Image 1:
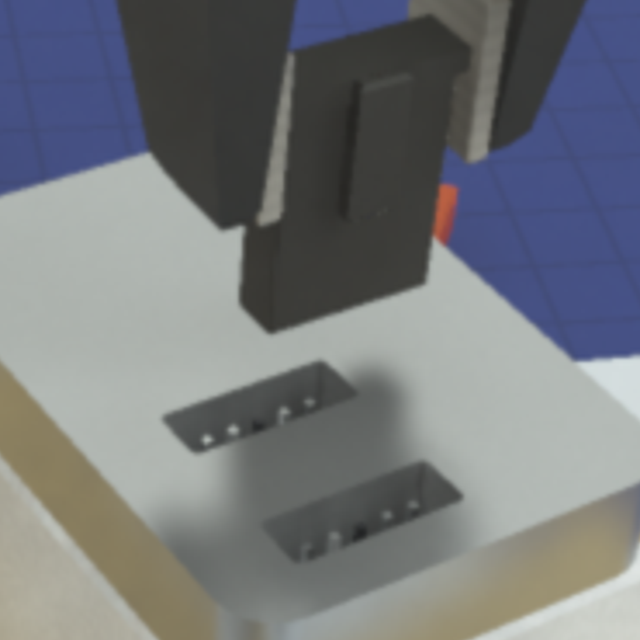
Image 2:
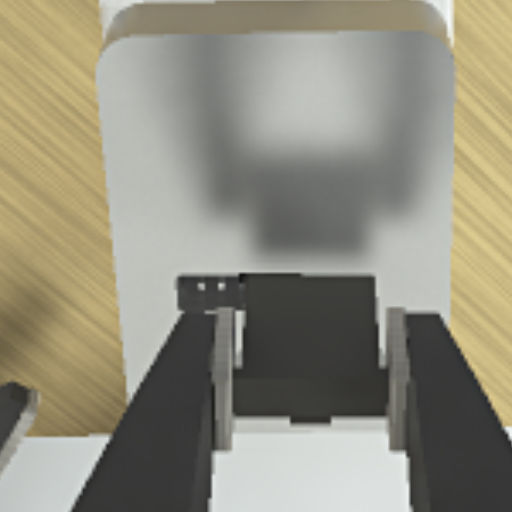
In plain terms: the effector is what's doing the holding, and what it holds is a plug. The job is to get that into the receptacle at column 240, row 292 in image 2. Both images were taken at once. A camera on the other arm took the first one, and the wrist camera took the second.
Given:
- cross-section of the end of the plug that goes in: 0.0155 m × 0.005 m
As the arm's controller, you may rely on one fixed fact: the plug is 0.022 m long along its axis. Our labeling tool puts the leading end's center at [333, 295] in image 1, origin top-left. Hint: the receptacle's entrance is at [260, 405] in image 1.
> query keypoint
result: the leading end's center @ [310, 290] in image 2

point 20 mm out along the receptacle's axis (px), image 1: [278, 191]
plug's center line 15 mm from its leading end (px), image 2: [310, 363]
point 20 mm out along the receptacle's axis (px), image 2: [233, 387]
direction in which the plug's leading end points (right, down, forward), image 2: [-0.02, -0.48, 0.88]
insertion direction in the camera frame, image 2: [-0.02, -0.47, 0.88]
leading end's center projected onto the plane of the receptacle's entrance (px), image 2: [310, 267]
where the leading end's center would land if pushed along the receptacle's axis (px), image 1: [327, 349]
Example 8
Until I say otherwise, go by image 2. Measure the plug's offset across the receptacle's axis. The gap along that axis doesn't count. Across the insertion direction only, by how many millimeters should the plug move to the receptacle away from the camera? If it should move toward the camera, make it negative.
+4.1 mm
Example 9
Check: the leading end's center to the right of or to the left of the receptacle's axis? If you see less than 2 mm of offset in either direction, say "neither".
right
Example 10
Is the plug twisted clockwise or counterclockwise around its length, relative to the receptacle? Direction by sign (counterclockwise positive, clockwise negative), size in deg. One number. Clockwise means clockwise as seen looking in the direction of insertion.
-1
